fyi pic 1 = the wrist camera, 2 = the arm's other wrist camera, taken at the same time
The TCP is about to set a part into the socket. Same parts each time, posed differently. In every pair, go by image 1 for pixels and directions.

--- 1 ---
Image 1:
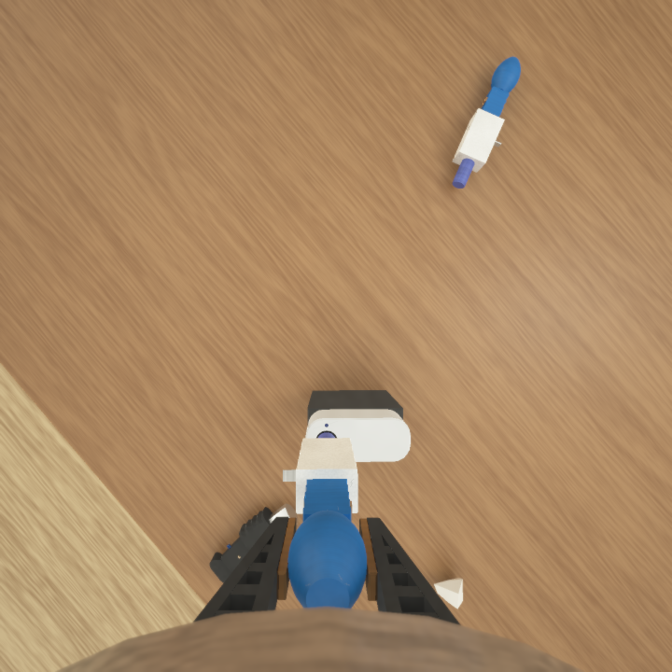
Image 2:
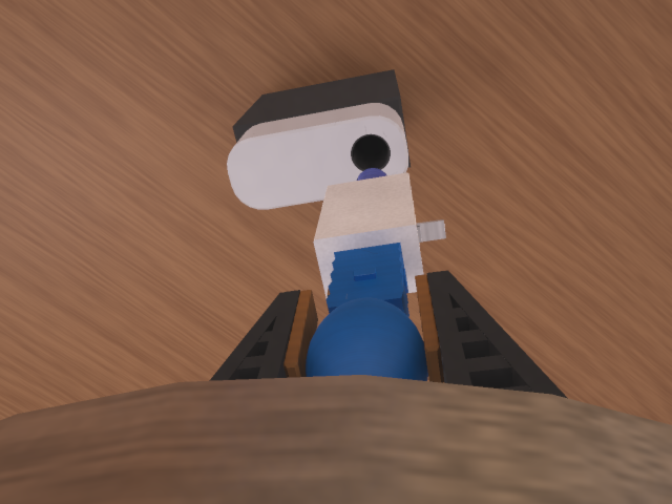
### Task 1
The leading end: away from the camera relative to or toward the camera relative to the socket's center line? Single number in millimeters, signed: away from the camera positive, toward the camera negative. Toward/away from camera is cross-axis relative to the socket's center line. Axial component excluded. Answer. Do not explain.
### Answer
-4.8
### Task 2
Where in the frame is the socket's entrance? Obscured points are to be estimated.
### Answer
[326, 441]
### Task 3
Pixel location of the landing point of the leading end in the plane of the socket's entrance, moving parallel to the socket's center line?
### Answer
[326, 432]
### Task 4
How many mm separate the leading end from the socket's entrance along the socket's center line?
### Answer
14.9 mm

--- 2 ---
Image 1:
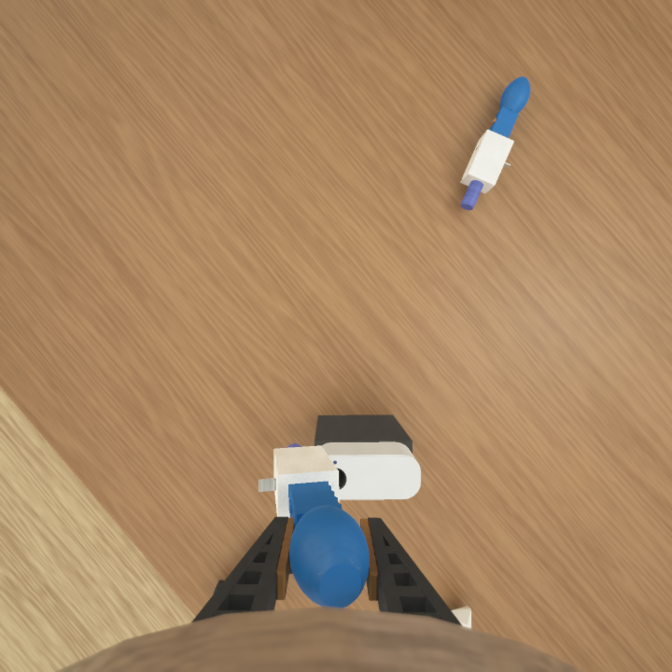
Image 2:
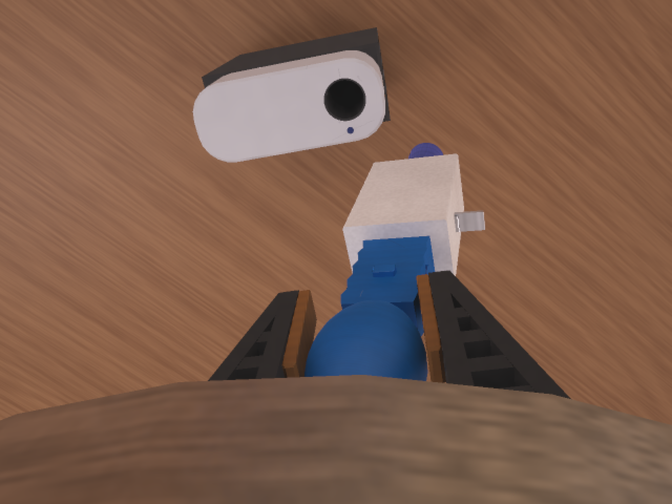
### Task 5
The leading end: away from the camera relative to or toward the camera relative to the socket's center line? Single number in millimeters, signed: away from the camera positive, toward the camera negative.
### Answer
-15.5
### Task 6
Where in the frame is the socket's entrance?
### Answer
[335, 479]
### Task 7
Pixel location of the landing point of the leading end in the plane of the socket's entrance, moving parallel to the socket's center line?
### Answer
[296, 445]
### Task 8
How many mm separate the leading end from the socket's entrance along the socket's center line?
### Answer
11.6 mm

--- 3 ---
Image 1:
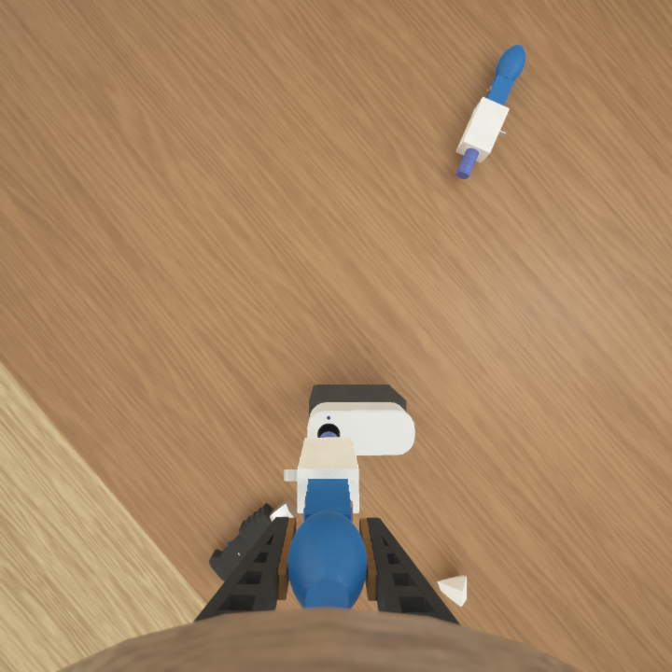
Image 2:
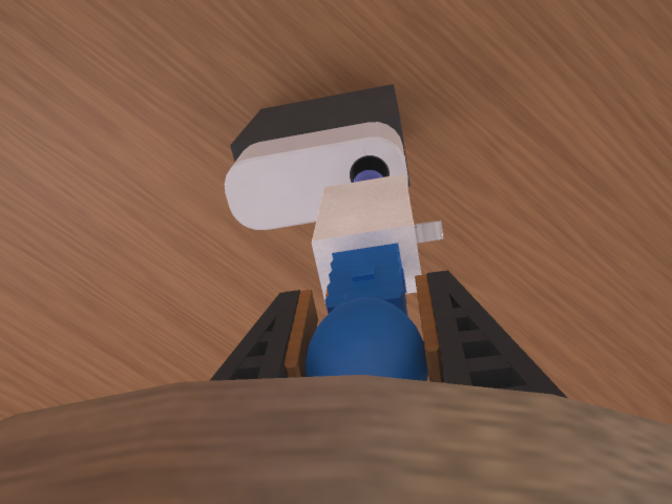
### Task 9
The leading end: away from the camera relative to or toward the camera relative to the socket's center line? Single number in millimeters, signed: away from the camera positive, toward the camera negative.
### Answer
0.0
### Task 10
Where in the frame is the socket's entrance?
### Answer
[328, 434]
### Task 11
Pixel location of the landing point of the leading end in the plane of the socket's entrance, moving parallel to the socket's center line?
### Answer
[328, 434]
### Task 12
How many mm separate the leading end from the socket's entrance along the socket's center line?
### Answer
10.4 mm
